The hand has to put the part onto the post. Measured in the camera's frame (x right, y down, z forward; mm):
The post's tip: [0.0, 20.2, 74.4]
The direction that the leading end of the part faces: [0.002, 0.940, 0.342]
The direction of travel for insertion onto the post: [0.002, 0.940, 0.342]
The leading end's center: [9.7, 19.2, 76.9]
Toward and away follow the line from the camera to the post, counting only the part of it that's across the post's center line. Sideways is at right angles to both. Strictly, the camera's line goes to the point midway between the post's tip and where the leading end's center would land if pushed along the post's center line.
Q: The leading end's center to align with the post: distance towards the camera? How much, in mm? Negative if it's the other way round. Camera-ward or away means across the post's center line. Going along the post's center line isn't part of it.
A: 3

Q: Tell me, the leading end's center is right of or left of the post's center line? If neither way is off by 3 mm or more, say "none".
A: right

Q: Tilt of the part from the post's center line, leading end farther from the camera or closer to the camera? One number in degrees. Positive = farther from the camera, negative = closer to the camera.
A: 0
